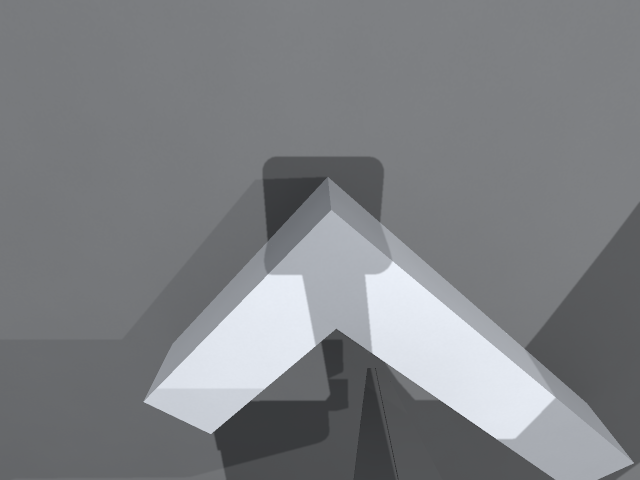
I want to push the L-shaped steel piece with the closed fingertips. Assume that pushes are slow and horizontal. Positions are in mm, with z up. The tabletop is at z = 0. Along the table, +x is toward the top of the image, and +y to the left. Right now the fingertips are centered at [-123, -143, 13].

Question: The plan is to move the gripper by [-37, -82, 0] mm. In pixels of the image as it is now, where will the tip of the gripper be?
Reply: [574, 444]

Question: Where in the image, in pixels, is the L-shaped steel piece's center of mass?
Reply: [404, 351]

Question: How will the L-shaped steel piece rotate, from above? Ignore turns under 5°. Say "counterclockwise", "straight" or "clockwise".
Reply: counterclockwise

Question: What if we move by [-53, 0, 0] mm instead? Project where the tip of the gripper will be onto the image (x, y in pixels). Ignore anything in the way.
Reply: [363, 471]

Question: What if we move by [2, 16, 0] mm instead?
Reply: [324, 377]

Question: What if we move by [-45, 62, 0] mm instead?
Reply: [208, 461]

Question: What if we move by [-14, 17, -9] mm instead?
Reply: [322, 386]

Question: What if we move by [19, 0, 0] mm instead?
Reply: [376, 339]
